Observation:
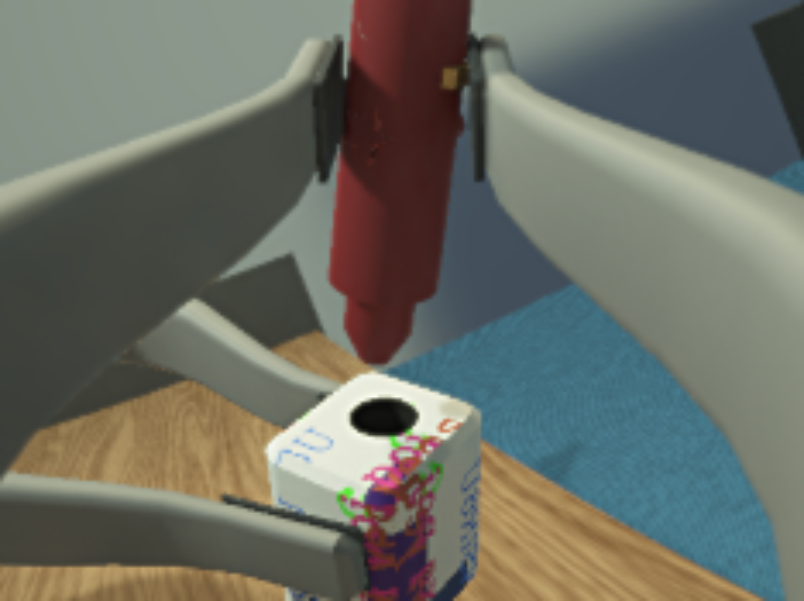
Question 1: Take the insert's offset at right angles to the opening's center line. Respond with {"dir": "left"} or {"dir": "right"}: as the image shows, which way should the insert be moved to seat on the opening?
{"dir": "right"}
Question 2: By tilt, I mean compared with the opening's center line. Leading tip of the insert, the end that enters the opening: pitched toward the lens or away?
Toward the lens
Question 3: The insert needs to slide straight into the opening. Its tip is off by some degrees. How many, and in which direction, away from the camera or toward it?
2 degrees, toward the camera.
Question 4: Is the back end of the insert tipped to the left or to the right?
right
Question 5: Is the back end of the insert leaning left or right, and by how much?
Right, 8°
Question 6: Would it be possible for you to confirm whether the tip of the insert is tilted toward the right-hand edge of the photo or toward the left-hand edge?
It is tilted toward the left-hand edge.
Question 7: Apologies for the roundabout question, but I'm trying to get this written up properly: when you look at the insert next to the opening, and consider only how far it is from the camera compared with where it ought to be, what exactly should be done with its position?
Move it closer to the camera
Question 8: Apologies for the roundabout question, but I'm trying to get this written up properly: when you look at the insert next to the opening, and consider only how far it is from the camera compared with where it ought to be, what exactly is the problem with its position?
It's too far from the camera
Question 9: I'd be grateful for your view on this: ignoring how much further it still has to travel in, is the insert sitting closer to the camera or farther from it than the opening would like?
farther
